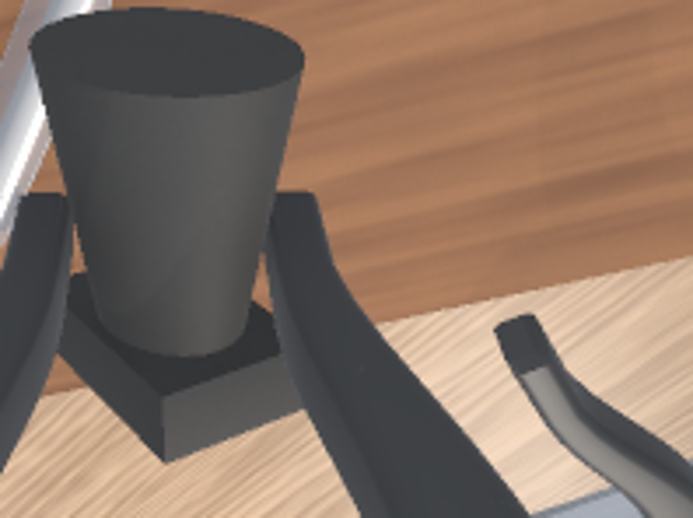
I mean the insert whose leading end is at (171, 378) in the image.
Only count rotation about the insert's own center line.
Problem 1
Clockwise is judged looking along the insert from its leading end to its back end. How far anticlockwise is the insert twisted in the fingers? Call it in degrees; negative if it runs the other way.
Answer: -31.1

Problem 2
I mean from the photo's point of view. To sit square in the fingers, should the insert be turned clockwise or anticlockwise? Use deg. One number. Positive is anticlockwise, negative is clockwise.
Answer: -31.1

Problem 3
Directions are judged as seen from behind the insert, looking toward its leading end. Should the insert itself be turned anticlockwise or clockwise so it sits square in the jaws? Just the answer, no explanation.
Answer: clockwise

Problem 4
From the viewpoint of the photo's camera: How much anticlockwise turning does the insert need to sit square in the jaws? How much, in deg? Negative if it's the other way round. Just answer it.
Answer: -31.1
